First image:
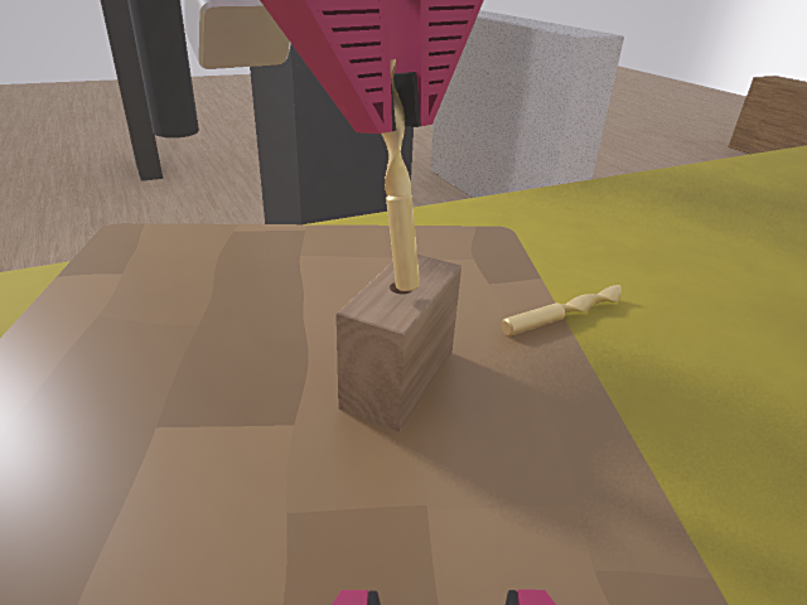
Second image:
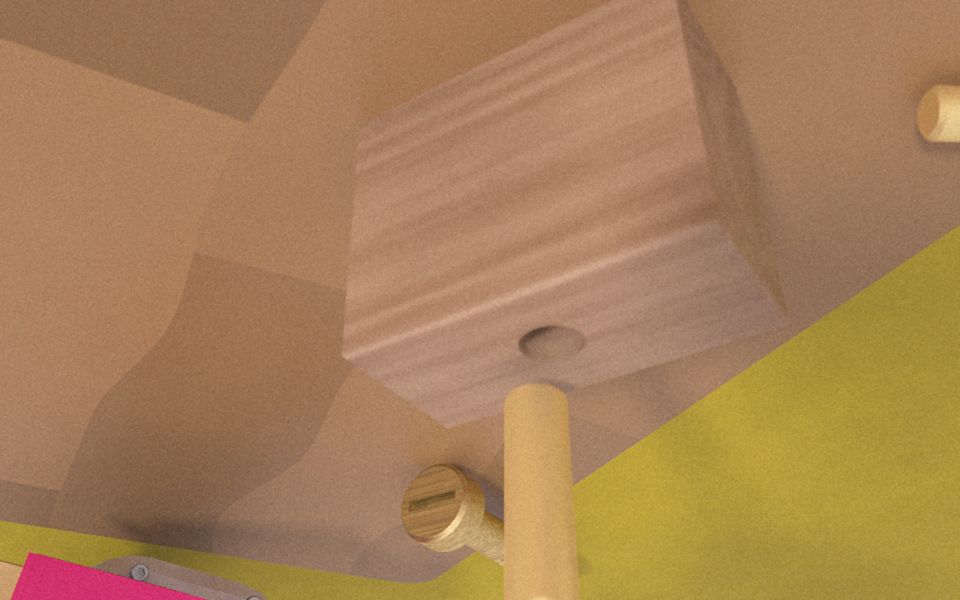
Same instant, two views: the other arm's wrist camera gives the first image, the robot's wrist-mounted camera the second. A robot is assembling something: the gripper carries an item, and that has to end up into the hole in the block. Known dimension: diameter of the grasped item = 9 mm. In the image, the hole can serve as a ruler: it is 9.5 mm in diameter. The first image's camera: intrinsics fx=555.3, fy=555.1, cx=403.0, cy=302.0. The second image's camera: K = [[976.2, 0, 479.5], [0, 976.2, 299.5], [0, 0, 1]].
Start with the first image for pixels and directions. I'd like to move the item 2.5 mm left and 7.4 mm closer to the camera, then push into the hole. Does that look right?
No. That move goes the wrong way. Tilt the item's back end 8.2 degrees right and 9.0 degrees closer to the camera, pivoting on its leading end. Move the item 2.5 mm left and 7.4 mm farther from the camera. Then push it straight in.
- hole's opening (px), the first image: (401, 287)
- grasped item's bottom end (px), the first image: (408, 287)
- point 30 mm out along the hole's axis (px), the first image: (405, 215)
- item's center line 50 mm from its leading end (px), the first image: (394, 149)
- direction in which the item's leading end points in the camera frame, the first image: [0.10, 0.92, 0.39]
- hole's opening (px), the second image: (552, 344)
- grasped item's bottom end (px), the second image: (535, 399)
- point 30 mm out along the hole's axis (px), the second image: (565, 552)
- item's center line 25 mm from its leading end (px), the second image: (540, 551)
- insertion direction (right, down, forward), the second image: [-0.01, -0.83, 0.56]
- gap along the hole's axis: 4.6 mm
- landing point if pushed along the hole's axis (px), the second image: (534, 371)
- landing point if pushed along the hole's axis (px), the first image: (407, 298)
